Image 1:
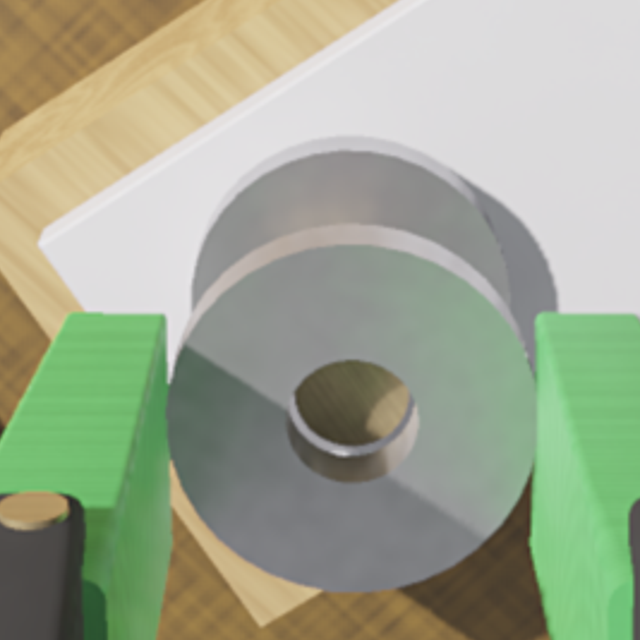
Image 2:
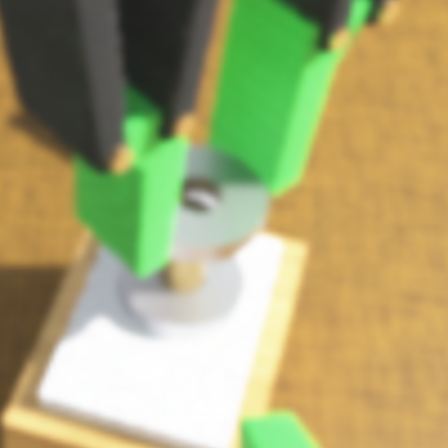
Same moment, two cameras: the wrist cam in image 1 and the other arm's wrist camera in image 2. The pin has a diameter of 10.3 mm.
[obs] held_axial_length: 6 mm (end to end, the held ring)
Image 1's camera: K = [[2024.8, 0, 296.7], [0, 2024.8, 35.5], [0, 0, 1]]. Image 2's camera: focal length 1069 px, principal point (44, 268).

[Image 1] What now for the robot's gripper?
It's lined up and straight, so guide it straight on.

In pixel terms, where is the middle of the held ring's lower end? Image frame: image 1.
(351, 395)

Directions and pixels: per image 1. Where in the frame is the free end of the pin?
(351, 393)

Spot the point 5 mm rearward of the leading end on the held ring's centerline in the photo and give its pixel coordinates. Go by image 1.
(351, 418)

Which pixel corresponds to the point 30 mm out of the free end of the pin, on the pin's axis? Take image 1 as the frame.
(354, 551)

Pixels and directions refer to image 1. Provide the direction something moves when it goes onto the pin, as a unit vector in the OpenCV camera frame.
[0.02, -0.22, 0.98]

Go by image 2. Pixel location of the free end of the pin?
(193, 214)

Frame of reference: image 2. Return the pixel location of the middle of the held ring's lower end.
(194, 211)

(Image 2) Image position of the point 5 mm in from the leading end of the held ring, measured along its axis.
(197, 196)

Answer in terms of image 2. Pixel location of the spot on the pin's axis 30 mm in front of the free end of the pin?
(209, 117)

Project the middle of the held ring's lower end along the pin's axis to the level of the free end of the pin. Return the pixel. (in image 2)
(194, 214)

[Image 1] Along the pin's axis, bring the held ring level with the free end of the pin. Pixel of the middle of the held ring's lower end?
(351, 390)
